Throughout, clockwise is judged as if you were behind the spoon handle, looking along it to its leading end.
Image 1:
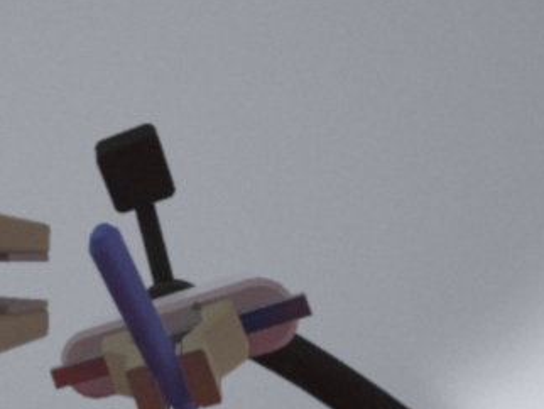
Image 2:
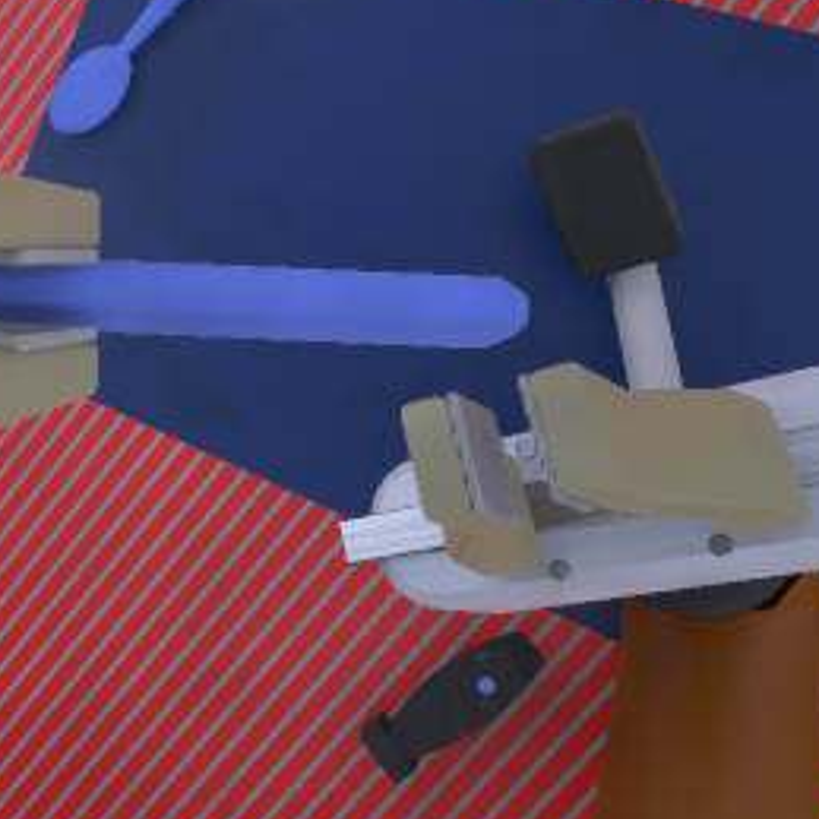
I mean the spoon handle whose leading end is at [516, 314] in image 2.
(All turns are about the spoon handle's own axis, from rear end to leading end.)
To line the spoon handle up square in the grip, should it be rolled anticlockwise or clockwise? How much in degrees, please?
clockwise, 27.0°
